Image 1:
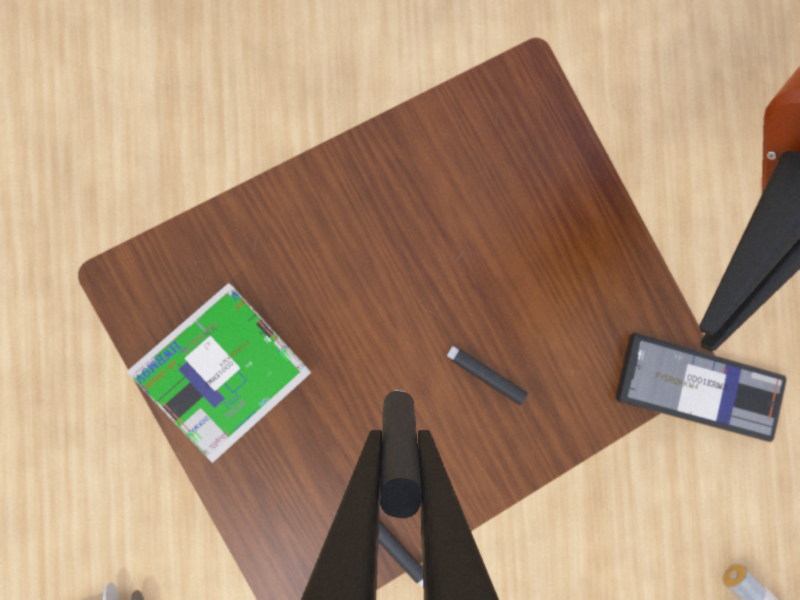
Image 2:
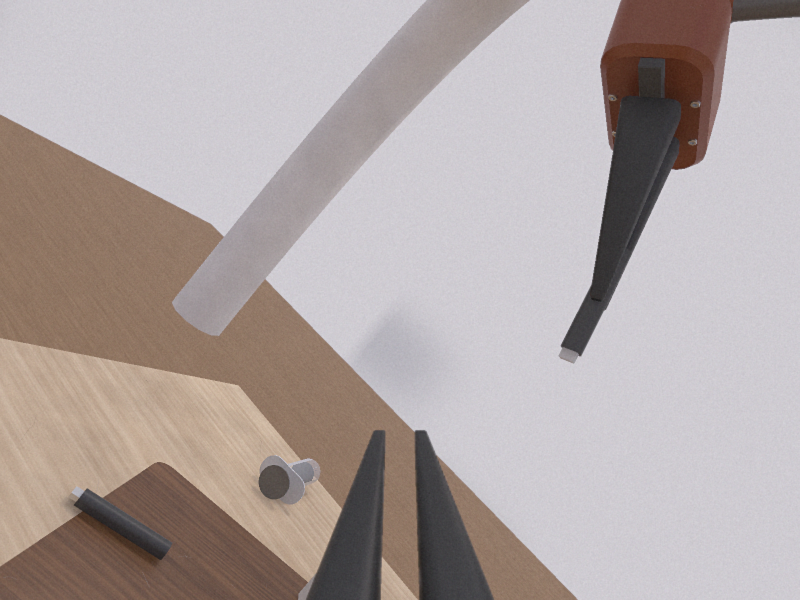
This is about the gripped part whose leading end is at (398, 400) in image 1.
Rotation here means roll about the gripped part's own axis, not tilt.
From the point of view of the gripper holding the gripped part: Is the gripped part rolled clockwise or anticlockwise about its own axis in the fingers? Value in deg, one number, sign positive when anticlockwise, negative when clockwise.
-9.4

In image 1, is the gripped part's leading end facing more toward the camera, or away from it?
away

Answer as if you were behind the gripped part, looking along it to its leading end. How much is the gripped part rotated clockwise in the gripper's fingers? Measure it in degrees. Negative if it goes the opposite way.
+9.4
